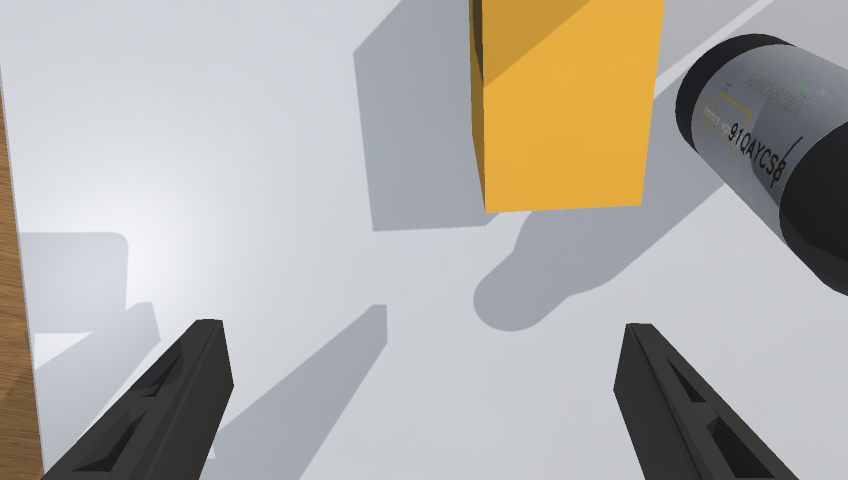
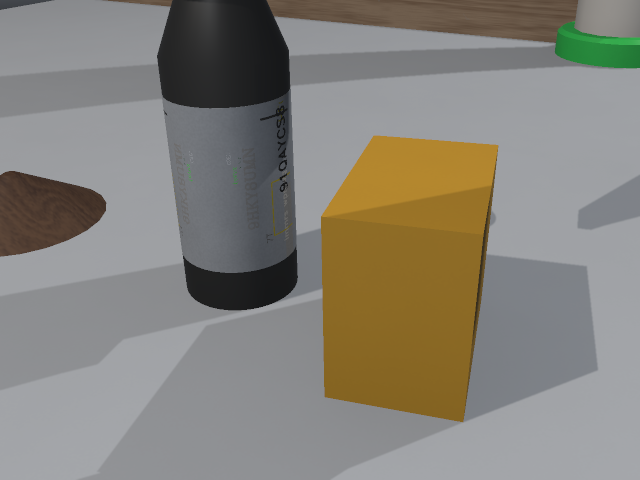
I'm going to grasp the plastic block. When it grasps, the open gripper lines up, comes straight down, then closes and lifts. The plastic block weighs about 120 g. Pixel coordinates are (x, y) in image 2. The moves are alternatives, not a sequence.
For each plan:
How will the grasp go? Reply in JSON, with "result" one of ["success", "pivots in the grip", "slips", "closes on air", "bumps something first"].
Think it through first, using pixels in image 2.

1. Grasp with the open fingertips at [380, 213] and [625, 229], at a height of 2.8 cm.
Way in: a finger hits the plastic block at [377, 142].
Answer: {"result": "bumps something first"}

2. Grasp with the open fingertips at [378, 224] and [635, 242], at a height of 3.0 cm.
Way in: a finger hits the plastic block at [375, 155].
Answer: {"result": "bumps something first"}
